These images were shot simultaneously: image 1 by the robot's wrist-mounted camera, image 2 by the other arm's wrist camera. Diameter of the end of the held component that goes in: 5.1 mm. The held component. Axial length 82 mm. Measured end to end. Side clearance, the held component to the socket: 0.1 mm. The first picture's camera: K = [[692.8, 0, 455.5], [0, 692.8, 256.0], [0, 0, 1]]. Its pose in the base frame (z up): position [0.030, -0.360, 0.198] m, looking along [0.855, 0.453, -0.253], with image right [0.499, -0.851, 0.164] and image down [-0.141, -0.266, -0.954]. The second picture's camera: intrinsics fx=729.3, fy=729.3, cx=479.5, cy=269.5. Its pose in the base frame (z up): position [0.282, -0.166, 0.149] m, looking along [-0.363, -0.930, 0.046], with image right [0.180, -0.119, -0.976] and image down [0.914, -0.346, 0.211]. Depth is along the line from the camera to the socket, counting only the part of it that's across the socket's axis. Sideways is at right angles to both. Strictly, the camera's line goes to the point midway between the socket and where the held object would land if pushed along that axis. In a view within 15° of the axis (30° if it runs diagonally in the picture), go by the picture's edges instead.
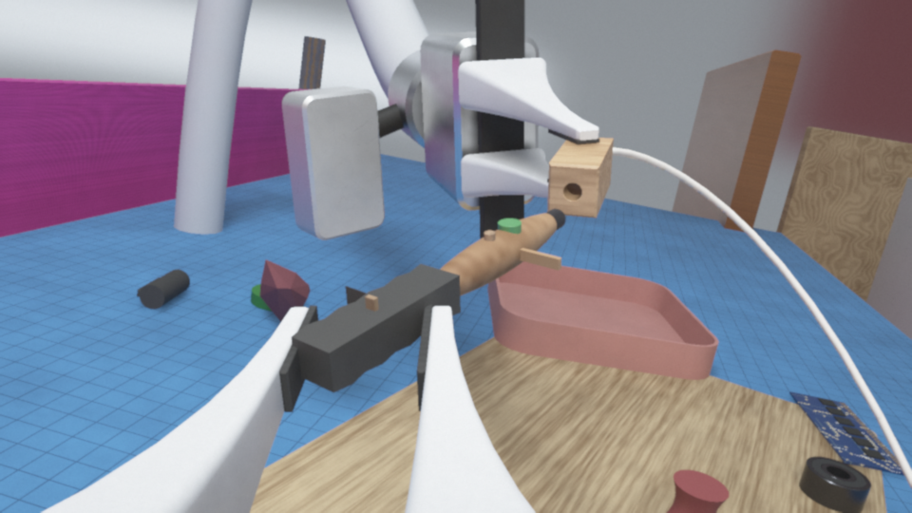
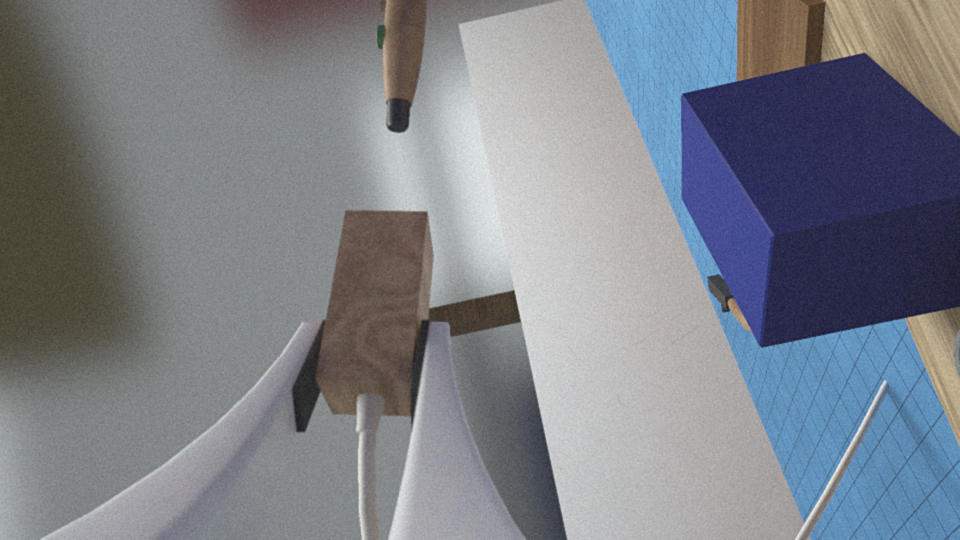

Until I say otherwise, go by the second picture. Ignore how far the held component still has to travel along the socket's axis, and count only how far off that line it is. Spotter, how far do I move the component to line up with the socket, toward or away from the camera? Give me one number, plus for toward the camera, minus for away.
+1.5 mm
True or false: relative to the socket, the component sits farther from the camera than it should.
True
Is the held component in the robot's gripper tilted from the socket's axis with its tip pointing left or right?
Right
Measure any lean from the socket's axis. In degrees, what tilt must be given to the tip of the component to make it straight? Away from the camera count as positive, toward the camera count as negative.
-18°
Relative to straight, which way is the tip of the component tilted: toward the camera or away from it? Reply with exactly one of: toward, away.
away
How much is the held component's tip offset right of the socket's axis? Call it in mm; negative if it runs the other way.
-2.0
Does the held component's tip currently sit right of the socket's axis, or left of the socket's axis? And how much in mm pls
Left, 2.0 mm
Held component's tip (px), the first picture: (558, 217)
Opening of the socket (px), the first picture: (572, 192)
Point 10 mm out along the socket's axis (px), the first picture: (566, 202)
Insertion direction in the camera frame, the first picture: [0.31, -0.38, 0.87]
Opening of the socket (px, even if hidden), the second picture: (393, 231)
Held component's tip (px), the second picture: (397, 128)
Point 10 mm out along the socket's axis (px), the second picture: (398, 191)
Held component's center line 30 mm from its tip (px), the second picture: (406, 8)
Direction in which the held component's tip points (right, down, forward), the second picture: [-0.04, 0.97, -0.26]
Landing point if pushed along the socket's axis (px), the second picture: (382, 234)
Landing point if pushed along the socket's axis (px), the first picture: (576, 184)
